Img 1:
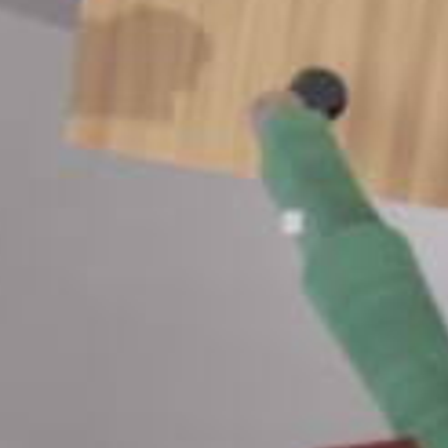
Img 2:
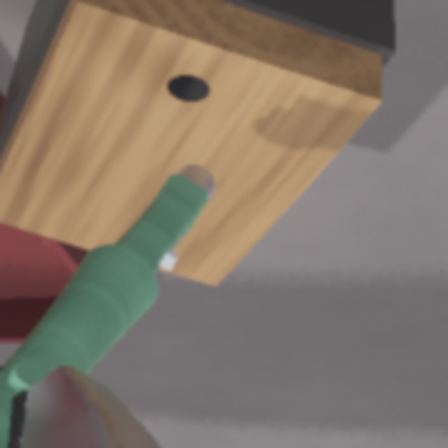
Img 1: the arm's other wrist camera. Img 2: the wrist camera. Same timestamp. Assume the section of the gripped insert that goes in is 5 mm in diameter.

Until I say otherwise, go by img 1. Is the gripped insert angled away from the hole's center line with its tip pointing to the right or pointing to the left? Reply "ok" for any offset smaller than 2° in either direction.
left
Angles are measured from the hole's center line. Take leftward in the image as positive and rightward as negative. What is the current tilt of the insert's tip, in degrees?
25°
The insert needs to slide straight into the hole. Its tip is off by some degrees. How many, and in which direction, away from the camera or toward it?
13 degrees, toward the camera.
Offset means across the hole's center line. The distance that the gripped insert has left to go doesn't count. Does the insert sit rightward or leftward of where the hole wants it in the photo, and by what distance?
Leftward, 3.4 mm
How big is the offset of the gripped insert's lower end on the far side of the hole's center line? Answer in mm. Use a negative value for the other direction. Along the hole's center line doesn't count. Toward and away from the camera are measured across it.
-1.1
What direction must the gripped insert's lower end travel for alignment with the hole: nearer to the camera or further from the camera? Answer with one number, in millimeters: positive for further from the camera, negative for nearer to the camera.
1.1
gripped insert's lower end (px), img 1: (274, 112)
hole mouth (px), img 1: (317, 96)
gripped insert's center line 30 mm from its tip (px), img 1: (398, 344)
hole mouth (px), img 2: (188, 88)
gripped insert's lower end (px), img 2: (197, 181)
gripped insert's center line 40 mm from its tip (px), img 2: (33, 384)
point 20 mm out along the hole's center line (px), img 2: (168, 220)
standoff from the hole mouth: 12.4 mm
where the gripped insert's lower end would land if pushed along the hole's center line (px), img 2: (207, 102)
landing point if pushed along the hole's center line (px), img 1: (285, 75)
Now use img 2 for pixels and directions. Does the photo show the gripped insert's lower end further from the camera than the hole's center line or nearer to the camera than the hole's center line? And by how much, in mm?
further, 2.3 mm
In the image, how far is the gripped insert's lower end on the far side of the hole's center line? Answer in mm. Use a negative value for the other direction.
2.3
